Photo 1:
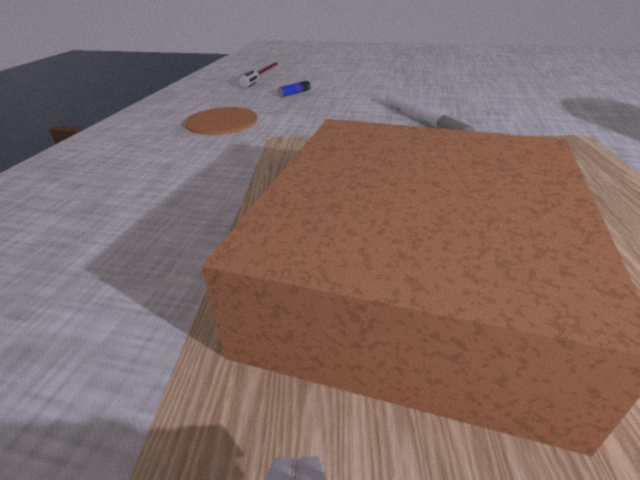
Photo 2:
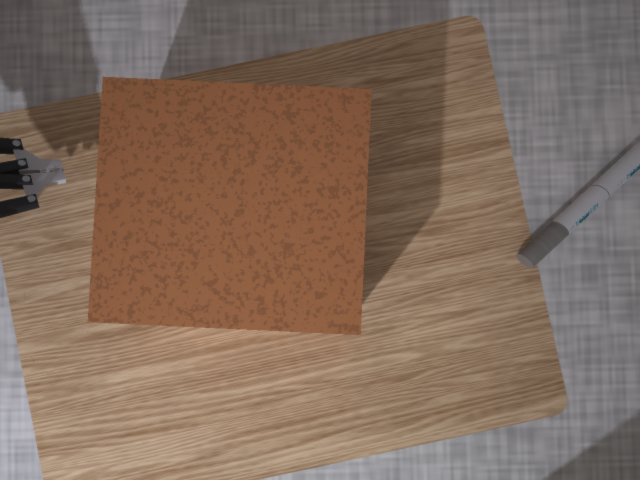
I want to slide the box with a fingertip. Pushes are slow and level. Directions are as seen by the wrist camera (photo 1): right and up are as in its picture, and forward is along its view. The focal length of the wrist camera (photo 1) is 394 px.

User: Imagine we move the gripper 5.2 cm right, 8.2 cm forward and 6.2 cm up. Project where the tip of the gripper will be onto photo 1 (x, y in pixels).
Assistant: (400, 270)

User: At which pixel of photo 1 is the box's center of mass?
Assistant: (417, 234)

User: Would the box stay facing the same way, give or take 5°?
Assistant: Yes.

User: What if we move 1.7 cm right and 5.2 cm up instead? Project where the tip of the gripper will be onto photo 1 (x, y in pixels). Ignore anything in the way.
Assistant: (347, 320)

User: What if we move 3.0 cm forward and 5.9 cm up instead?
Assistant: (301, 287)

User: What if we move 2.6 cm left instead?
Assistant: (220, 470)

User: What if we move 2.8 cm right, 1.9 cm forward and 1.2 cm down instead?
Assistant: (370, 473)

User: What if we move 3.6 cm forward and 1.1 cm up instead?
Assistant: (302, 396)
